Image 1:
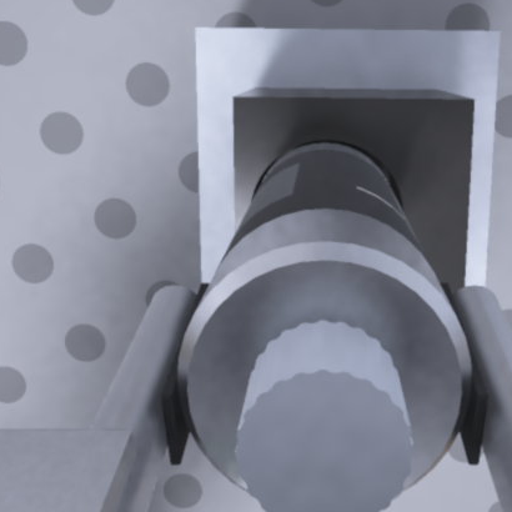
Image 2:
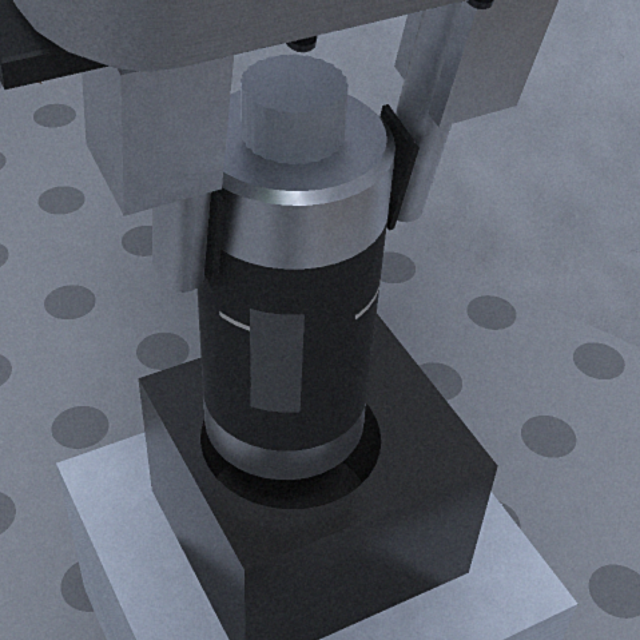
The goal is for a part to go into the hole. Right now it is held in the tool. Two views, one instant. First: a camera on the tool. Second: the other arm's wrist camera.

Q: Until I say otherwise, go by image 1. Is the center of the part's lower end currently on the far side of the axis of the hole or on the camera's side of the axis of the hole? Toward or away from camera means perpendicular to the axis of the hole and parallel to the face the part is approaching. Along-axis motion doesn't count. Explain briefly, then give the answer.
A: Image 1: leading end at (324, 209), hole at (326, 215)
Image 2: leading end at (284, 421), hole at (291, 436)
Let g be the gap along the axis, d the offset away from image 1's camera, and s the offset to the right in image 1
s ≈ -0.6 mm
In image 1 it looks -1.9 mm out along the axis: 0.29 g + 0.96 d + 0.01 s = -1.9
In image 2 it looks 3.9 mm out along the axis: 0.64 g - 0.67 d + 0.38 s = 3.9
Solving: g = 3.3 mm, d = -3.0 mm
=> Camera's side
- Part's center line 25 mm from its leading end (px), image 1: (324, 235)
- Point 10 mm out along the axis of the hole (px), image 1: (326, 225)
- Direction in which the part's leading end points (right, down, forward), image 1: [0.00, -0.15, 0.99]
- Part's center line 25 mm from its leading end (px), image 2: (286, 358)
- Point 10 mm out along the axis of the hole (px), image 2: (292, 412)
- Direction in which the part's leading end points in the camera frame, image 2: [-0.05, 0.67, 0.75]
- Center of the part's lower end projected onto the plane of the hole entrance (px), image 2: (284, 429)
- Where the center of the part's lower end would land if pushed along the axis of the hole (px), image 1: (324, 206)
